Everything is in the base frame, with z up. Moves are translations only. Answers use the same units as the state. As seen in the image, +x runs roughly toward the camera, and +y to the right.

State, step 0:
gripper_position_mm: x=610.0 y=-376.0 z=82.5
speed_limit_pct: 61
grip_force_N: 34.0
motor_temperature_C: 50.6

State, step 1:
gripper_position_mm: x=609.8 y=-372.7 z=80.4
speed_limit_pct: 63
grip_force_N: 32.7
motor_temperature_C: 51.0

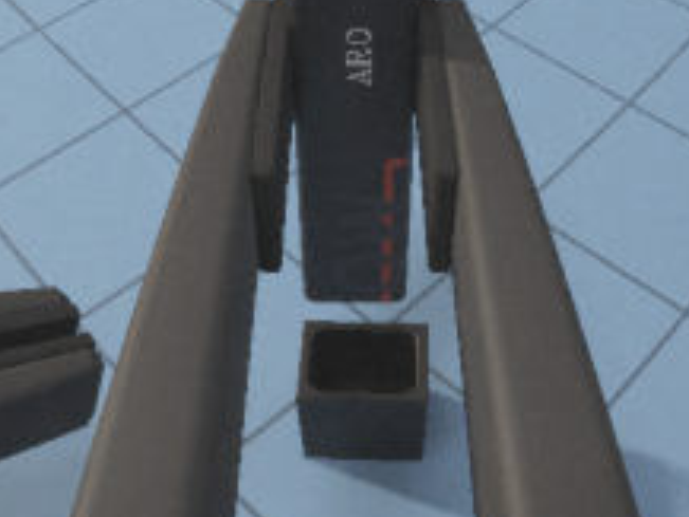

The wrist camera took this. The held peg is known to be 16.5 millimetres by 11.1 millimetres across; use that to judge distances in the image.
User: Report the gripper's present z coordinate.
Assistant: 80.4
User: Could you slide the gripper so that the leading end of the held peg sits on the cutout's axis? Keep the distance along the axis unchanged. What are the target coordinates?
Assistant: x=618.8 y=-371.0 z=80.4
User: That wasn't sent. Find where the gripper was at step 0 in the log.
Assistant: x=610.0 y=-376.0 z=82.5
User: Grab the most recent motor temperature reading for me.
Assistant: 51.0 C
